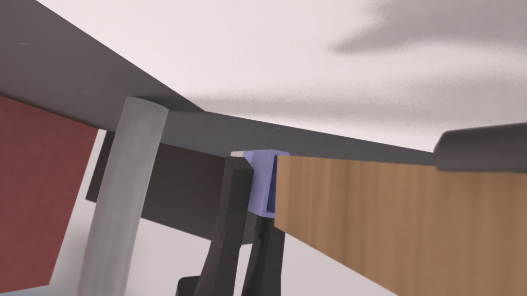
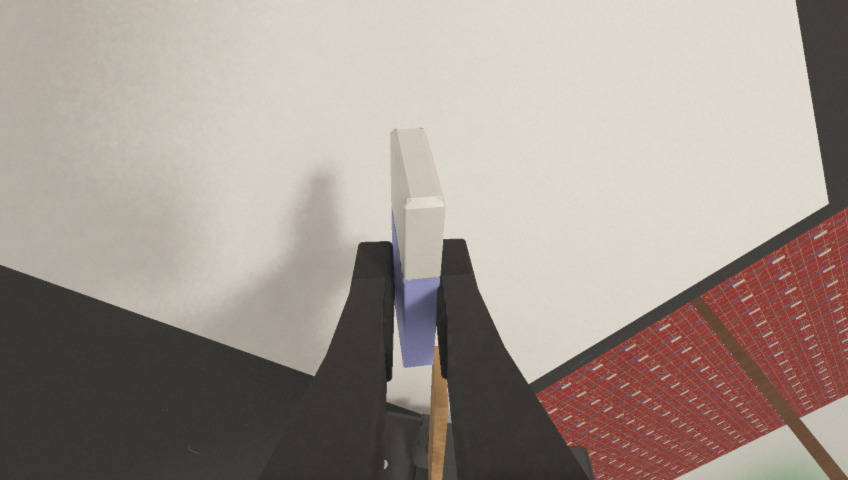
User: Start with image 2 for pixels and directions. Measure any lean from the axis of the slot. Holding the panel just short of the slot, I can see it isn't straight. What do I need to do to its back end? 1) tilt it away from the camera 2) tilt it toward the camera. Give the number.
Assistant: 1

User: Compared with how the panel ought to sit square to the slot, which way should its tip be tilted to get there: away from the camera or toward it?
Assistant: Toward it

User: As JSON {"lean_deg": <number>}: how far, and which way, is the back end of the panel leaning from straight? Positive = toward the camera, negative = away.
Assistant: {"lean_deg": 2}

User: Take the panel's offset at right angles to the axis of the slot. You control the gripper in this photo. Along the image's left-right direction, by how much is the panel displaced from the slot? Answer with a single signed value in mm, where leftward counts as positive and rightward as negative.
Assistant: -9.6 mm
